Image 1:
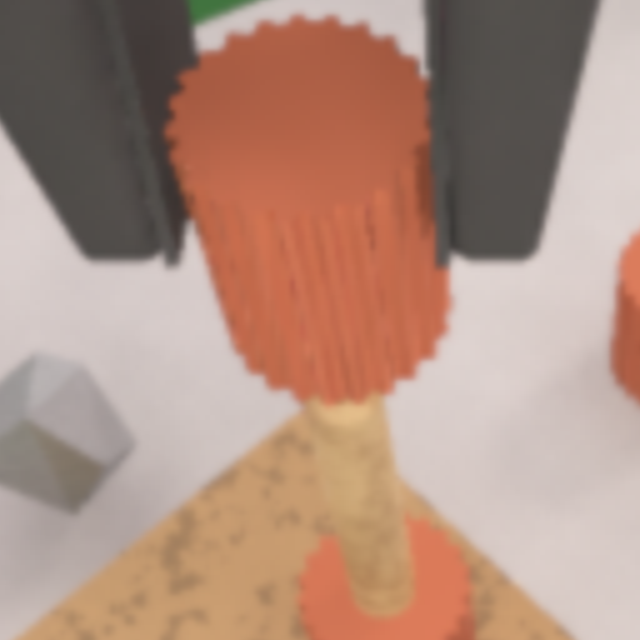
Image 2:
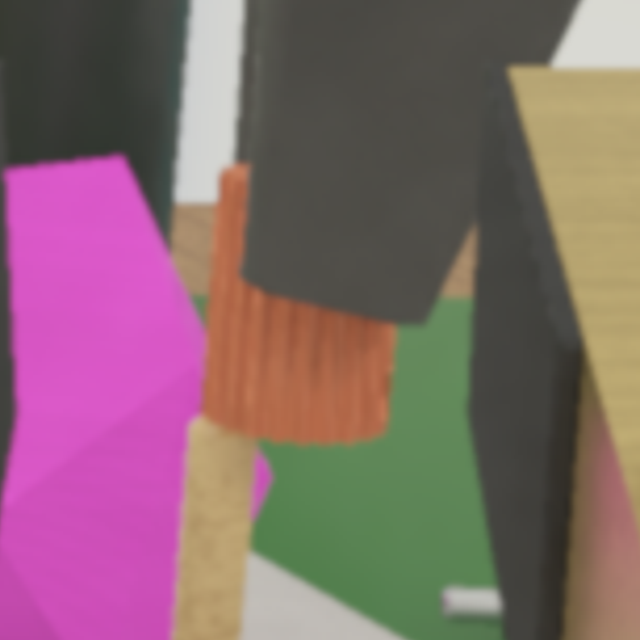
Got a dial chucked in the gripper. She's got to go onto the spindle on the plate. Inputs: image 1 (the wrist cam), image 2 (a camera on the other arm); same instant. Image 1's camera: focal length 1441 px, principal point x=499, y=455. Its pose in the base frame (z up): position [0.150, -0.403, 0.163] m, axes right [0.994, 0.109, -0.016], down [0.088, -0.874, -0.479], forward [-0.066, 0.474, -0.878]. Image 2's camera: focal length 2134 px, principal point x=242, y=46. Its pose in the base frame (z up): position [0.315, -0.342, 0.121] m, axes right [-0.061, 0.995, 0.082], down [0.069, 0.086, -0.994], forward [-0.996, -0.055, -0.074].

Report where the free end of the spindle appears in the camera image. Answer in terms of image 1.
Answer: x=339, y=381
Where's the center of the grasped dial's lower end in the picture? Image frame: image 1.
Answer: x=340, y=310
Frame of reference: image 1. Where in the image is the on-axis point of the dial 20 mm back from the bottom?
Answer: x=303, y=126
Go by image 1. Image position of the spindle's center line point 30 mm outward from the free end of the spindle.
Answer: x=275, y=88
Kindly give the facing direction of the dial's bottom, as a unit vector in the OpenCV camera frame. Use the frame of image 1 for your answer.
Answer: [0.02, 0.48, 0.88]
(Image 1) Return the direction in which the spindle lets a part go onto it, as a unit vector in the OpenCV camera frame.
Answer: [0.02, 0.48, 0.88]
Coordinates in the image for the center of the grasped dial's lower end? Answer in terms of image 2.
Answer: x=293, y=419
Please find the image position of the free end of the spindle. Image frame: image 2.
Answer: x=224, y=416
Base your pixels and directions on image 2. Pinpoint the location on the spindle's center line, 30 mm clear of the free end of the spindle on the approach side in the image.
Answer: x=253, y=74
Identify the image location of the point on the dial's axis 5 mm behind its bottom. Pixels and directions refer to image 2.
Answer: x=297, y=362
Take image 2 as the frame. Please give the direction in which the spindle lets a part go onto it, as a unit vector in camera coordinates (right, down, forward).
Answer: [-0.08, 0.99, 0.07]
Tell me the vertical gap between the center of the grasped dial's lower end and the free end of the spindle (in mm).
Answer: 0 mm
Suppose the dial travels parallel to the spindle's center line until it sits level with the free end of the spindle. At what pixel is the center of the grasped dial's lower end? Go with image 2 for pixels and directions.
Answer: x=292, y=420
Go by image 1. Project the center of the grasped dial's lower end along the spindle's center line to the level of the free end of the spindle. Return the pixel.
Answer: x=340, y=311
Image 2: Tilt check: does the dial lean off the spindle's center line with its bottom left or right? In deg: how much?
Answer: 0°
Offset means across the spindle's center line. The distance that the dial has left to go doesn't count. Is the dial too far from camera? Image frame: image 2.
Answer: Yes
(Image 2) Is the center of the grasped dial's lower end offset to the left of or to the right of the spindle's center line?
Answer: Right
